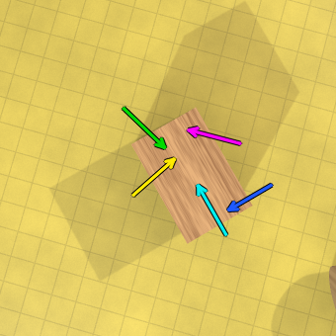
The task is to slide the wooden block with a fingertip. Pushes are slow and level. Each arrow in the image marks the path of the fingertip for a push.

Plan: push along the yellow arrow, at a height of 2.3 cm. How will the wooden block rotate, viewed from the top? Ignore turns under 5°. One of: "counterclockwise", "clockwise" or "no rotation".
clockwise
